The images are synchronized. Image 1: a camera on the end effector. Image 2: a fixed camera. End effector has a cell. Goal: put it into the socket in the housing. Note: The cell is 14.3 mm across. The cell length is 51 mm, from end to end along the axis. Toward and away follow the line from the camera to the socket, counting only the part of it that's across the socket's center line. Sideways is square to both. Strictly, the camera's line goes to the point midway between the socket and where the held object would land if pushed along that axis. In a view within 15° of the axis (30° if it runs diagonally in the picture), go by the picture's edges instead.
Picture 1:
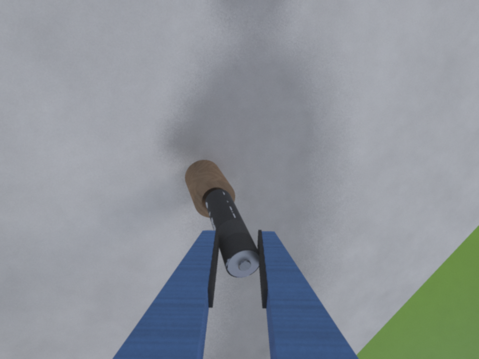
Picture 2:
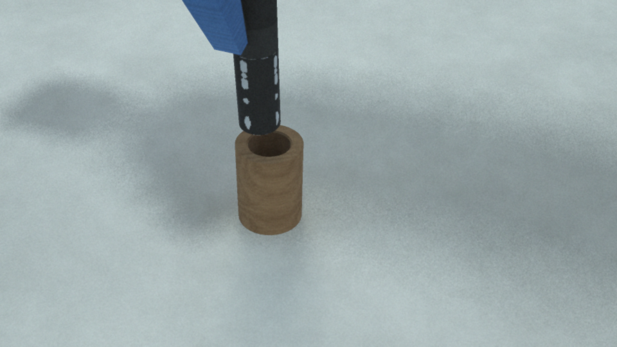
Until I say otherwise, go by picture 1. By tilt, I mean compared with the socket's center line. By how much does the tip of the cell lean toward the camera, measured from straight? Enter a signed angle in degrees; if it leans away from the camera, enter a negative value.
-2°
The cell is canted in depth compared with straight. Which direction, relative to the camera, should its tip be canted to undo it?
Toward the camera
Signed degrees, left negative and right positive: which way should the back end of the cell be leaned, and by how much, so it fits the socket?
+3°
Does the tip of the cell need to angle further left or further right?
Further left
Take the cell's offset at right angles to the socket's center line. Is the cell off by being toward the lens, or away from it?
Toward the lens, 3.1 mm.
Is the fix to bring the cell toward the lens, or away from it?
Away from the lens, 3.1 mm.
